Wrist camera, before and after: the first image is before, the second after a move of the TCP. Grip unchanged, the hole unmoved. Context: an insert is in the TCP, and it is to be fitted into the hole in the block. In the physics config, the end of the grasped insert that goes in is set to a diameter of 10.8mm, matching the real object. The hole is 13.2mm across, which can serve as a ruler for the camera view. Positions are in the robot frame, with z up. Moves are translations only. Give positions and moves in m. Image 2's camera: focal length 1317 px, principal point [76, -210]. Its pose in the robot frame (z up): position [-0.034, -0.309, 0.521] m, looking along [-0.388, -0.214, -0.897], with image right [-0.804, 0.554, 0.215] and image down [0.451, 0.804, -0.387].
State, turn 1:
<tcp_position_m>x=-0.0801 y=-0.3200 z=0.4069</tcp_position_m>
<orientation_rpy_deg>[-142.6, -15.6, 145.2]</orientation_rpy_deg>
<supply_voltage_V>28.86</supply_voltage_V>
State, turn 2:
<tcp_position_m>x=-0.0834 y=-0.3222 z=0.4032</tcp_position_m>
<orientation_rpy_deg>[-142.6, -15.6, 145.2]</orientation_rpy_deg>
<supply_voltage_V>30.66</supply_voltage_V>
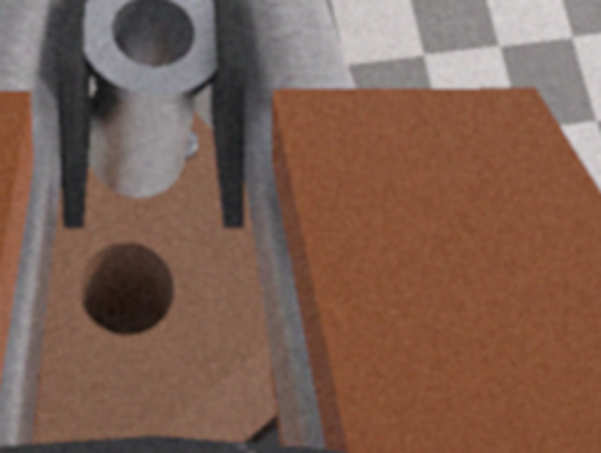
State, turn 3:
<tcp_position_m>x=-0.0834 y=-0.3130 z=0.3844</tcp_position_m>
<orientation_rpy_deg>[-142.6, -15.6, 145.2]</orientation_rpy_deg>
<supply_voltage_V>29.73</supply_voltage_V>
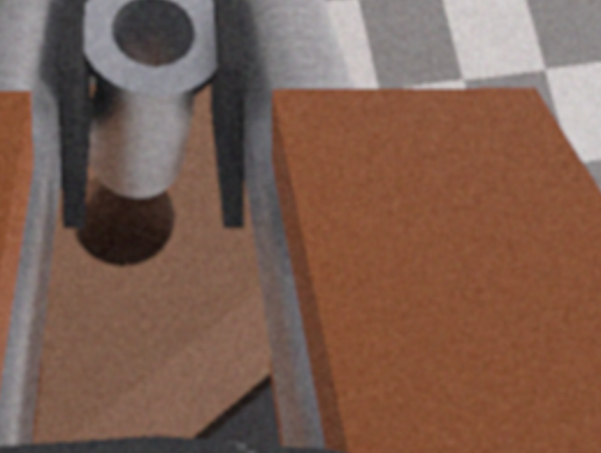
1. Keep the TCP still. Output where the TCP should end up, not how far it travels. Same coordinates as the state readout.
x=-0.0834 y=-0.3130 z=0.3844
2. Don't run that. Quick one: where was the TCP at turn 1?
x=-0.0801 y=-0.3200 z=0.4069
